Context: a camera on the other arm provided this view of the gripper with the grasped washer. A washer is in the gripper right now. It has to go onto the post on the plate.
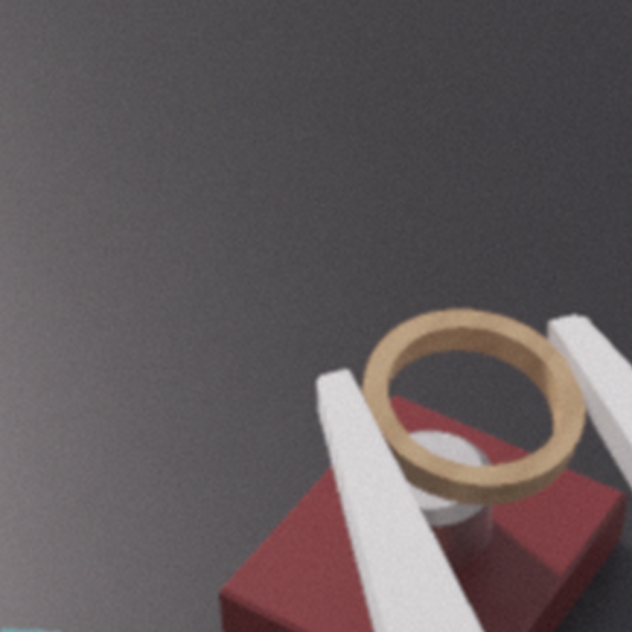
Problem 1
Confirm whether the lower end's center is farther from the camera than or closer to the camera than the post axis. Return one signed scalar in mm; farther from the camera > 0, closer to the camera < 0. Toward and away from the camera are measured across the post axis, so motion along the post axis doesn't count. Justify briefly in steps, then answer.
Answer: Lower end at [468, 417], post at [429, 469]
Gap along the axis ≈ 18.0 mm
Pushed straight on, it lands at [464, 502]
Its miss has a component of 31.4 px closer to the camera
Scale that way ≈ 4.78 px/mm
Offset = 31.4 / 4.78 = 6.6 mm
Final answer: -6.6

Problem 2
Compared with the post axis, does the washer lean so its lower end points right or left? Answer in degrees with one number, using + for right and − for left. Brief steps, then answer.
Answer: Lower end at [468, 417]
10 mm back along its center line: [481, 373]
If it were straight, that would be at [471, 365]
The difference has a component of 10.2 px right
At about 7.2 px/mm, that's 10.2 / 7.2 = 1.4 mm
Its upper end leans asin(1.4 / 10) = 8° that way, so its lower end points left
Final answer: -8

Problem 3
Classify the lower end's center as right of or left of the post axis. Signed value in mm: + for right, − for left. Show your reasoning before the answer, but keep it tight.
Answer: Lower end at [468, 417], post at [429, 469]
Gap along the axis ≈ 18.0 mm
Pushed straight on, it lands at [464, 502]
Its miss has a component of 36.1 px right
Scale that way ≈ 6.59 px/mm
Offset = 36.1 / 6.59 = 5.5 mm
Final answer: 5.5

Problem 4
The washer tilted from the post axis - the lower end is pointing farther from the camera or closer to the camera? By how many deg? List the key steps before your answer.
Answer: If it were straight, the washer would be seen about 46° from end-on
It's seen about 39° from end-on
Its upper end leans 46 - 39 = 7° closer to the camera, so its lower end points farther from the camera
Final answer: Farther, 7°
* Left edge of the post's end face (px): [377, 467]
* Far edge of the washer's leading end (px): [472, 334]
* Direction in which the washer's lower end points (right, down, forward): [-0.10, 0.60, 0.79]
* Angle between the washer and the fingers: 80°
